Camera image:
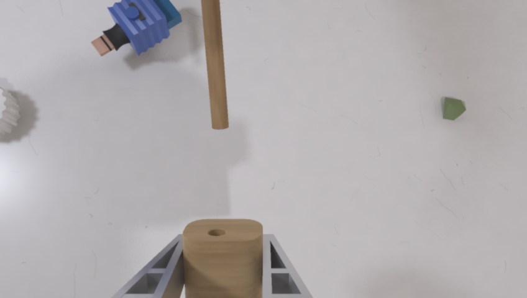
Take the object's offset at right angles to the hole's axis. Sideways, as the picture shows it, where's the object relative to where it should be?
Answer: Too far right
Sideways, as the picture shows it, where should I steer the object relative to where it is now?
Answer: Further left
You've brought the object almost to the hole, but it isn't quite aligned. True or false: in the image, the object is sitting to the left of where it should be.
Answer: False
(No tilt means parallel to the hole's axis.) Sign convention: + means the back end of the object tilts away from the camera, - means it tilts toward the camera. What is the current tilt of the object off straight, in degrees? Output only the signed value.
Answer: -7
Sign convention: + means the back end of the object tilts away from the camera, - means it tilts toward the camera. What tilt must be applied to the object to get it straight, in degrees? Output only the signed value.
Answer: +7
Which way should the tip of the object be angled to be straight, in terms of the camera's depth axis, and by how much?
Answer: Toward the camera, 7°
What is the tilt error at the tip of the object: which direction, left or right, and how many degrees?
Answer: Right, 3°
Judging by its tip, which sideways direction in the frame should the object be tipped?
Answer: Left
